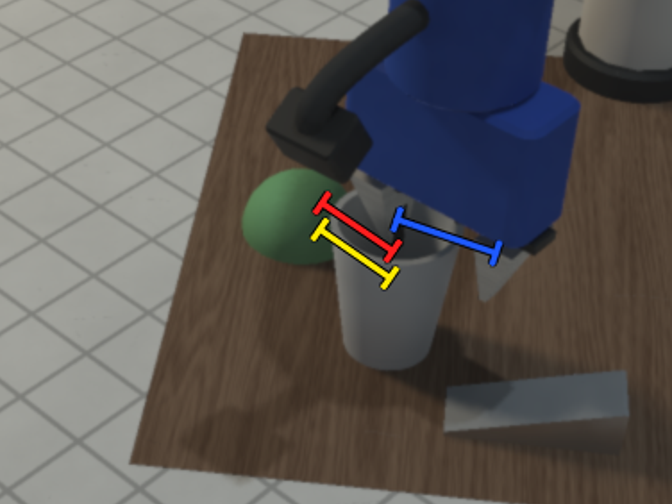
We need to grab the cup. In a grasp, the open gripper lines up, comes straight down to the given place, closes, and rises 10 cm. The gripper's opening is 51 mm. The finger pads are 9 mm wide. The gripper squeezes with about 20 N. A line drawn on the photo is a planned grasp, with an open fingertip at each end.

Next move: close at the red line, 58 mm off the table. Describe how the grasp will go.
It's held firmly, and lifts cleanly.
